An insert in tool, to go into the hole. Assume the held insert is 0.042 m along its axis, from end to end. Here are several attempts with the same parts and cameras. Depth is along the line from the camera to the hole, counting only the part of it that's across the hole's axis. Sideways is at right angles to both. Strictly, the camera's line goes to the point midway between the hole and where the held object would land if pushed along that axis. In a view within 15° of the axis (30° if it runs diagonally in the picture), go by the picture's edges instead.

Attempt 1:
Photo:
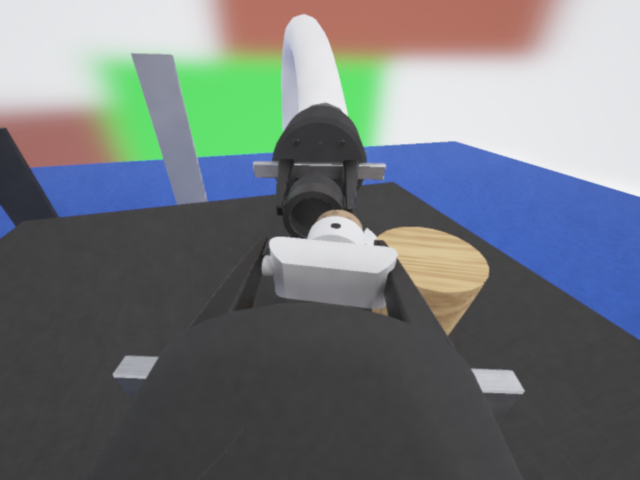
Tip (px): (338, 229)
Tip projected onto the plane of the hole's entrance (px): (338, 221)

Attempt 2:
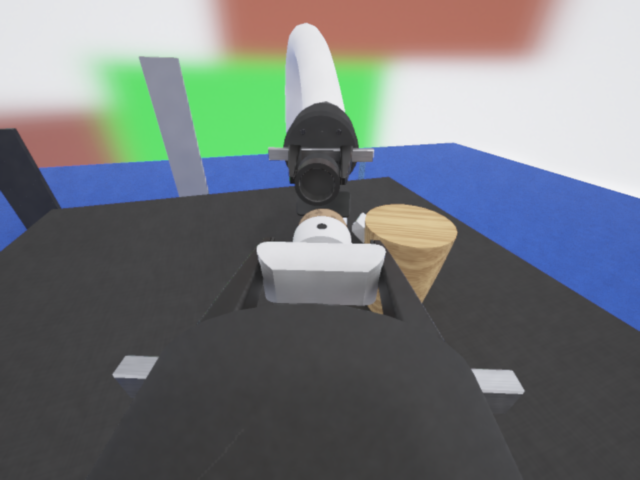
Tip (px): (322, 228)
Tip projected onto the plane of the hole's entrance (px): (325, 180)

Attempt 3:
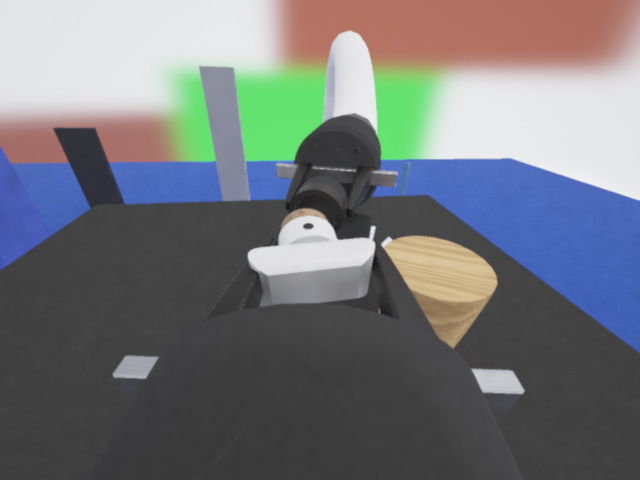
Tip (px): (304, 228)
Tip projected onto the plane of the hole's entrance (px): (315, 207)

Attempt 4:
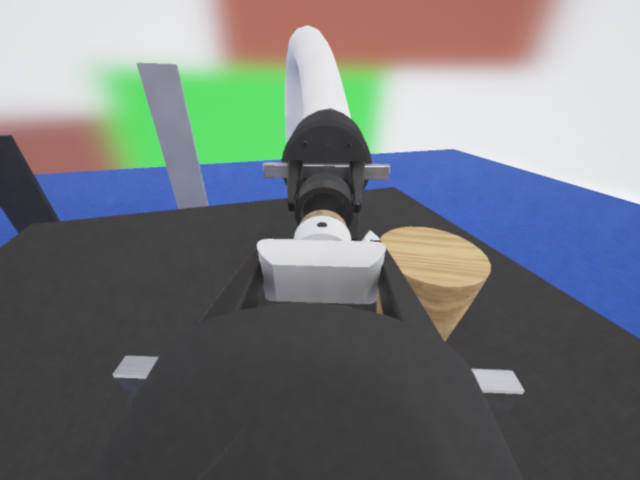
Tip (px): (323, 230)
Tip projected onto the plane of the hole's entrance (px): (323, 214)

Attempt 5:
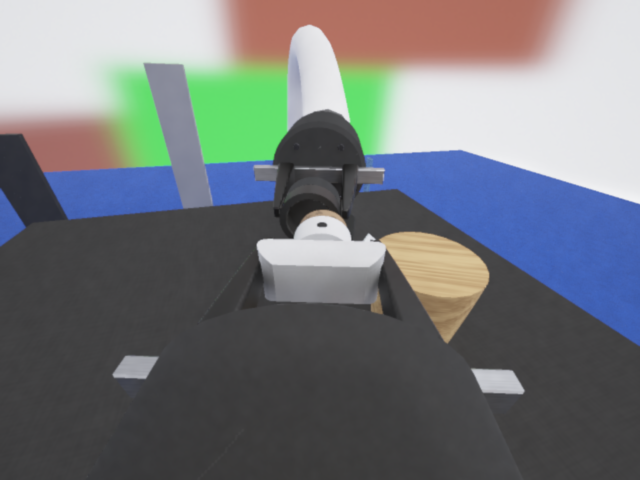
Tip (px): (323, 230)
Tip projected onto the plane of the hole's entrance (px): (323, 222)

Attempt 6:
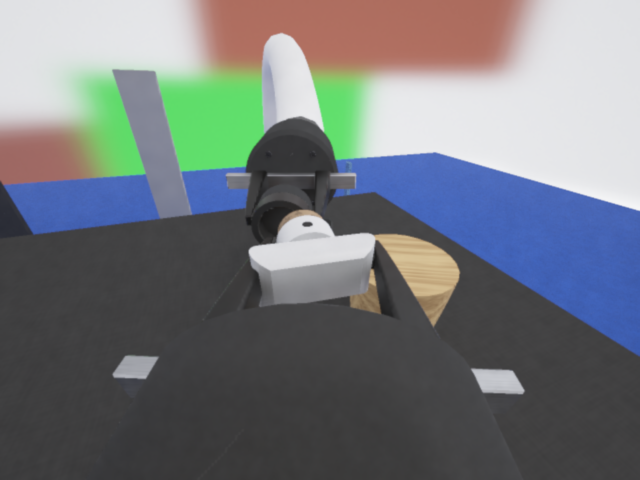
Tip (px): (301, 230)
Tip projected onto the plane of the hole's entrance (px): (302, 222)
